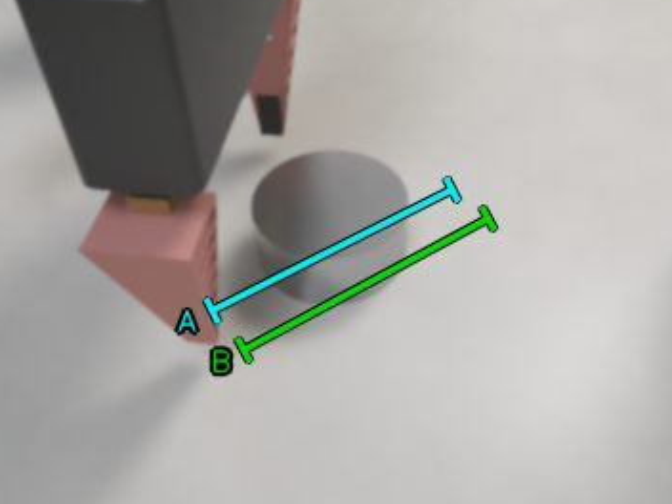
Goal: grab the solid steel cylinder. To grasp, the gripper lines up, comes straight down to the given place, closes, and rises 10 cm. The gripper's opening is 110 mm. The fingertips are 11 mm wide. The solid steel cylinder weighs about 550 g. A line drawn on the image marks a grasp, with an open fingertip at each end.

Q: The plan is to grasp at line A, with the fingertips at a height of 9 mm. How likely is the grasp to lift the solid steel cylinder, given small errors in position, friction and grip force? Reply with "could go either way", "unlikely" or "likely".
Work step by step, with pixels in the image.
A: Open fingertips: (212, 310) and (452, 189)
Way in: clear.
The fingers overlap it by 17 mm from their tips.
Width at the pads: 58 mm
Once gripped, the pads press on it about 5° from head-on.
Weight: about 550 g
Center of mass: (331, 224), 8 mm horizontally from the middle of where it's gripped
The pads can hold that.
Answer: likely
